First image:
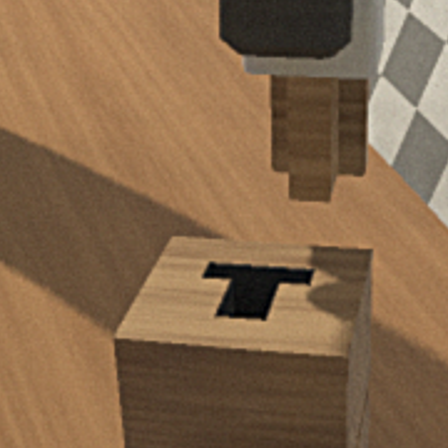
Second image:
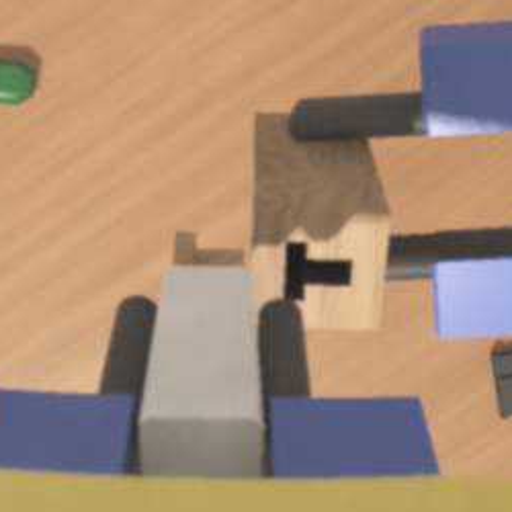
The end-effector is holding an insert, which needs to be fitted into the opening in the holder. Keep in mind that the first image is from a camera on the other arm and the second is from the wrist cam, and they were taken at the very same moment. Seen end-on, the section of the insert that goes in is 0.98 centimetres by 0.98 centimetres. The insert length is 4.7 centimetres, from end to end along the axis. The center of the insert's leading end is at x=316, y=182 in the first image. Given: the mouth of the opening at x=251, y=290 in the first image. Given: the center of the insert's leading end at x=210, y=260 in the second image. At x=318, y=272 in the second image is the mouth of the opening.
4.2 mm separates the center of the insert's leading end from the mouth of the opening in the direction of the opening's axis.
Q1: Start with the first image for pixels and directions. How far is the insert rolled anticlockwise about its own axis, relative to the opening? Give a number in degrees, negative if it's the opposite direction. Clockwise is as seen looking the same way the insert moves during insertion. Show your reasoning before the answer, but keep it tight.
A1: Across its tip, its midline runs from x=270, y=179 to x=361, y=184
Matched to the opening, that would run from x=271, y=179 to x=361, y=184
So it's rolled about 1° anticlockwise
Final answer: 1
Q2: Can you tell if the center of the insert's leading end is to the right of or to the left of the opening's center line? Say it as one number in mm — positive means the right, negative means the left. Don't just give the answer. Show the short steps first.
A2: Tip at x=316, y=182, opening at x=251, y=290
Gap along the axis ≈ 4.2 mm
Pushed straight in, it lands at x=316, y=219
Its miss has a component of 65.4 px to the right
Scale that way ≈ 10.28 px/mm
Offset = 65.4 / 10.28 = 6.4 mm
Final answer: 6.4
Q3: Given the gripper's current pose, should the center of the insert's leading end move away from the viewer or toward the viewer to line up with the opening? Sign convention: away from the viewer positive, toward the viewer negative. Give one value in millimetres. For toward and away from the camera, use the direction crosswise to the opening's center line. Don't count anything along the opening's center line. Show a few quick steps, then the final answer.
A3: The first image: tip at x=316, y=182, opening at x=251, y=290
The second image: tip at x=210, y=260, opening at x=318, y=272
Let g be the gap along the axis, d the offset away from the first image's camera, and s the offset to the right in the first image
s ≈ 6.4 mm
In the first image it looks 10.8 mm out along the axis: 0.88 g + 0.48 d - 0.02 s = 10.8
In the second image it looks -15.3 mm across the axis (right is positive): -1.0 d - 0.01 s = -15.3
Solving: g = 4.1 mm, d = 15.2 mm
Final answer: -15.2
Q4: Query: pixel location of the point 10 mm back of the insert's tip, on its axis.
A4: x=315, y=89
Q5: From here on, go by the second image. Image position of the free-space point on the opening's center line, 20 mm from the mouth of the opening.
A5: x=326, y=344
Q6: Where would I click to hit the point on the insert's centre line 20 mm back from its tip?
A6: x=207, y=334
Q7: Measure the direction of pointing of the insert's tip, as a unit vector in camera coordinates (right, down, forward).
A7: [-0.07, -0.30, 0.95]
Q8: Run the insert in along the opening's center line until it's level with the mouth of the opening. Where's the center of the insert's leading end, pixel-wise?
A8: x=211, y=247
